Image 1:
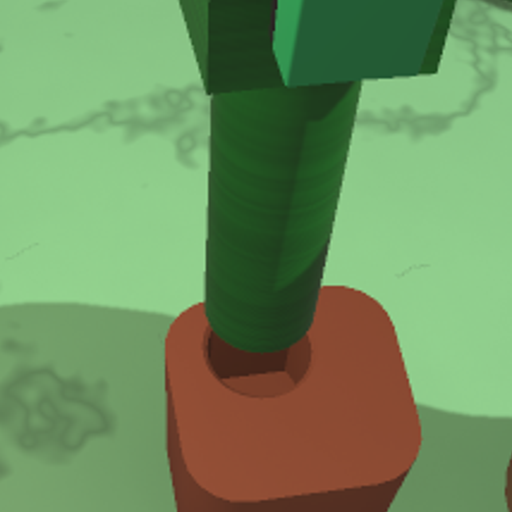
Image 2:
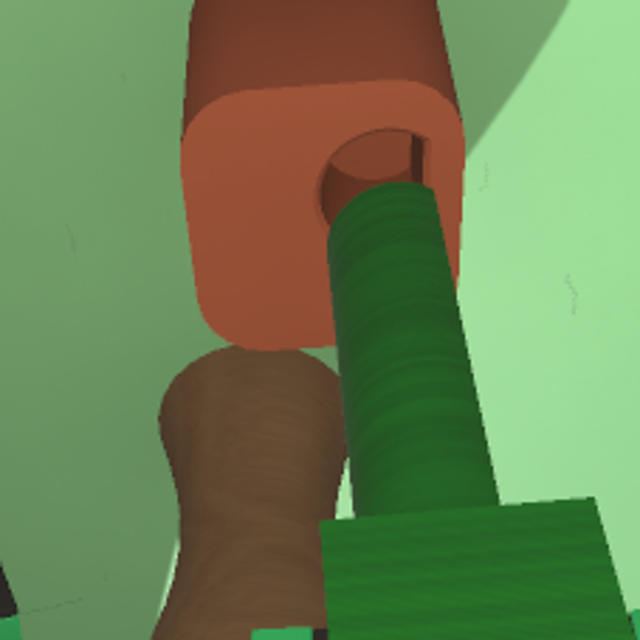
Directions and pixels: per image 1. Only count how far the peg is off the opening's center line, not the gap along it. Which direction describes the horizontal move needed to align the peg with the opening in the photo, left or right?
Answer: Right
